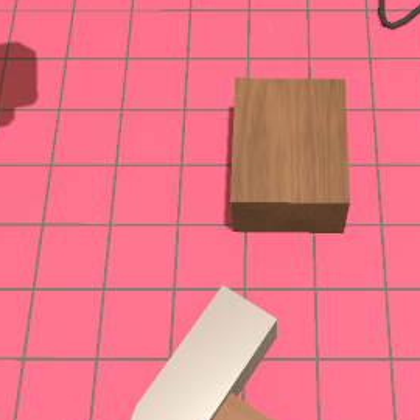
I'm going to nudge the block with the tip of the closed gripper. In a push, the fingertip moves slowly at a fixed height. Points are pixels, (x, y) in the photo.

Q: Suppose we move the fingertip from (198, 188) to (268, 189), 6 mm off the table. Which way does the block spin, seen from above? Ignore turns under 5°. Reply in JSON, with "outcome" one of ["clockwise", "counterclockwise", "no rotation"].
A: {"outcome": "counterclockwise"}

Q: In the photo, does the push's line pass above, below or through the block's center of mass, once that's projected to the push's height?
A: Below it

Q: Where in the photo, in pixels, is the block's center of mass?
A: (289, 155)

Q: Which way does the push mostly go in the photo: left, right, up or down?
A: right
